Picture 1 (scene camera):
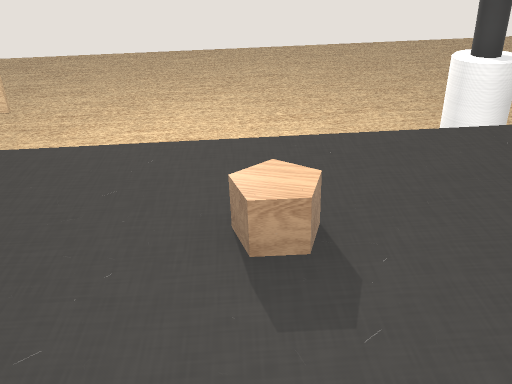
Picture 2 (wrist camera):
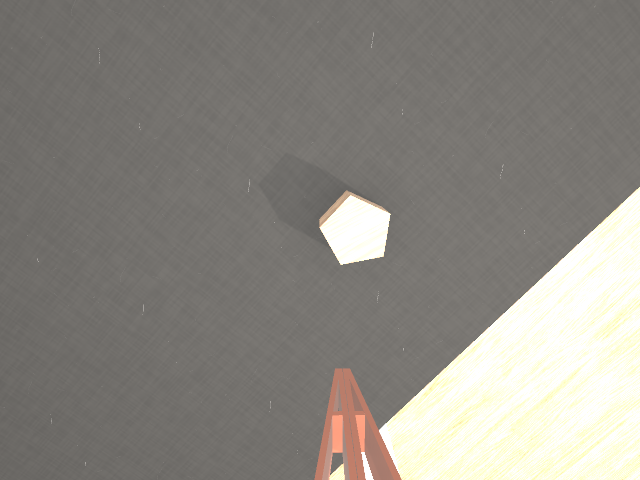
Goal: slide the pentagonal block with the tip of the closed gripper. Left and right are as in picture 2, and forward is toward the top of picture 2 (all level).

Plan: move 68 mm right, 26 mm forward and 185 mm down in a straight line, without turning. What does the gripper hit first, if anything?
Nothing
